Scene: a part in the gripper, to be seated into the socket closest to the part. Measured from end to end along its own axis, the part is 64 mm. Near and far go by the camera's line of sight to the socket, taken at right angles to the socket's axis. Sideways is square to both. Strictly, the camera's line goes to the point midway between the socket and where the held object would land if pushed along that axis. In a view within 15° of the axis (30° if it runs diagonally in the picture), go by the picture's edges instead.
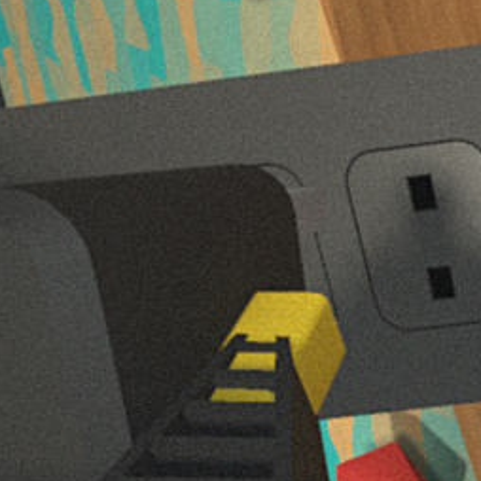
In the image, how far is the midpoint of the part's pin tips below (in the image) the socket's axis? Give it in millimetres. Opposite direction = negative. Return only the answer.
-3

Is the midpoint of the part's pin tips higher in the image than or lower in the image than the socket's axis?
higher

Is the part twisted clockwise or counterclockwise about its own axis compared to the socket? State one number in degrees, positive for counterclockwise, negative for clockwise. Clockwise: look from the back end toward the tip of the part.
-8
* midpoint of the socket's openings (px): (431, 238)
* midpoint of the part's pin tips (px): (320, 275)
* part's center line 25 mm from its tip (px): (245, 308)
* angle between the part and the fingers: 25 degrees
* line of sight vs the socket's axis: 18 degrees
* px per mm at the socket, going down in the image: 4.3
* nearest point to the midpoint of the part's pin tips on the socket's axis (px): (325, 292)
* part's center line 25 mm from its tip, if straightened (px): (245, 308)
